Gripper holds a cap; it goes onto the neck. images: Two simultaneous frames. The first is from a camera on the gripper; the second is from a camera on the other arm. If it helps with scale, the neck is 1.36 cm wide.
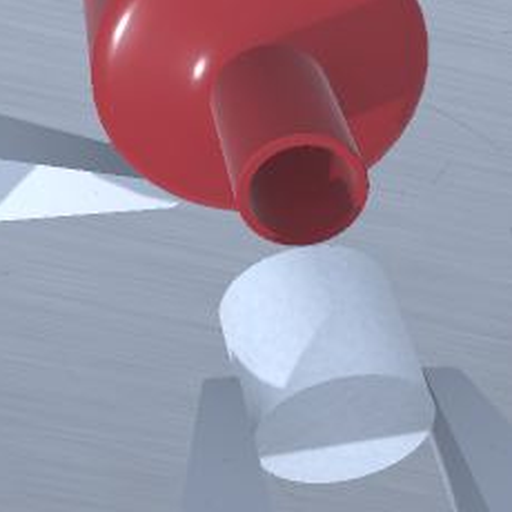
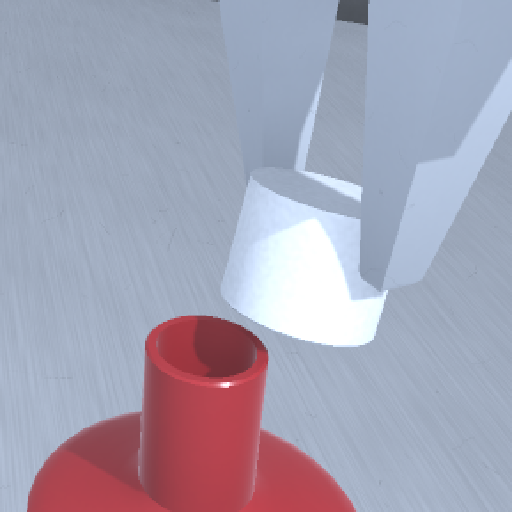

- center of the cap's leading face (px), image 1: (302, 298)
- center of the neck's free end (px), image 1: (302, 192)
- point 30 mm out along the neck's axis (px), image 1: (382, 420)
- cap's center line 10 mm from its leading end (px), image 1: (330, 387)
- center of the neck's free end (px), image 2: (206, 347)
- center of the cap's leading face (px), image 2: (295, 312)
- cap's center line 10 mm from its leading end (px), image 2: (318, 230)
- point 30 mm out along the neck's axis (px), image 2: (226, 96)
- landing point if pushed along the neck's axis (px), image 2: (293, 329)
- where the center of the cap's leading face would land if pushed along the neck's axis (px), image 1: (297, 284)
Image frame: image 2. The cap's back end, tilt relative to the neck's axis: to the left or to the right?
right
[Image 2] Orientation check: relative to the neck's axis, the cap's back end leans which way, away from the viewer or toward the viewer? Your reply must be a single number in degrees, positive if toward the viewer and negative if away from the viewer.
-12
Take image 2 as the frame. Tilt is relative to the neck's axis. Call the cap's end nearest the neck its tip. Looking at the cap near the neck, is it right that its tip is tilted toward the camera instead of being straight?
Yes
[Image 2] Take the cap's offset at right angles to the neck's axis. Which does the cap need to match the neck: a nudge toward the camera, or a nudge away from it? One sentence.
It needs a nudge toward the camera.
